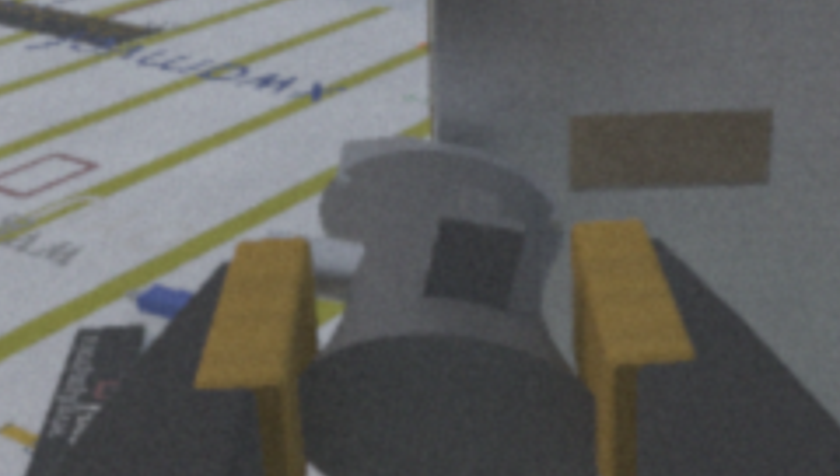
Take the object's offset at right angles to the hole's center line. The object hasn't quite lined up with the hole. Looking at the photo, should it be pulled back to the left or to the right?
It should be pulled back to the right.
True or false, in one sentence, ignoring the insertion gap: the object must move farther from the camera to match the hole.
True, it must move farther from the camera.
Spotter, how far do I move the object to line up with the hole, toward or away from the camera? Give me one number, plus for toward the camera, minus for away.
-10 mm
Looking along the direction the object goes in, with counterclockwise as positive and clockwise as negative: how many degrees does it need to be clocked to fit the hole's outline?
13°
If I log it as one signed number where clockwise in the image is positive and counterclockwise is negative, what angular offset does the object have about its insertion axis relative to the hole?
13°
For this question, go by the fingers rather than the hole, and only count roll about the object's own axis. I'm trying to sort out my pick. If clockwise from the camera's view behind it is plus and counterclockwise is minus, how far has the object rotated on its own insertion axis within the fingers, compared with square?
14°
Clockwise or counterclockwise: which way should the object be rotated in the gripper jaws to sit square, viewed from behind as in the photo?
Counterclockwise
